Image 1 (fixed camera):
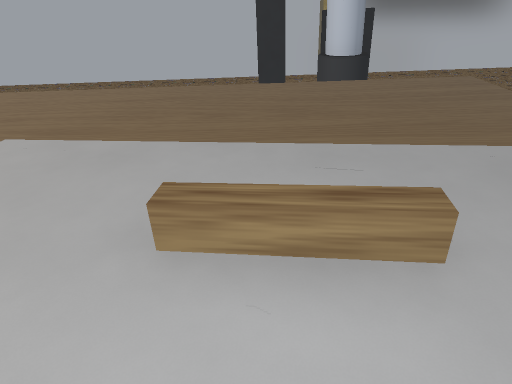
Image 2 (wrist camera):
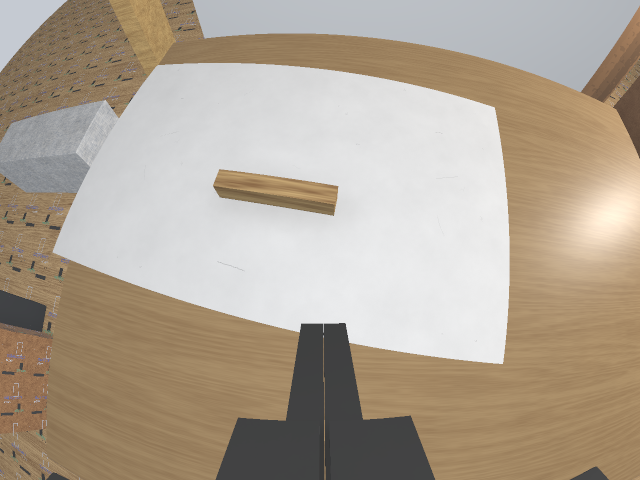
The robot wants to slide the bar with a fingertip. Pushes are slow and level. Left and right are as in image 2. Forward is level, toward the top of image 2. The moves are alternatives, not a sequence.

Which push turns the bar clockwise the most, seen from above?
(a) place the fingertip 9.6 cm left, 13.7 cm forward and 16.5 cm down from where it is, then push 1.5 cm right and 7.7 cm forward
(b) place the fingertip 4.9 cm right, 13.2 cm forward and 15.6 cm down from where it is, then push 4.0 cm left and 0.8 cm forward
(a)
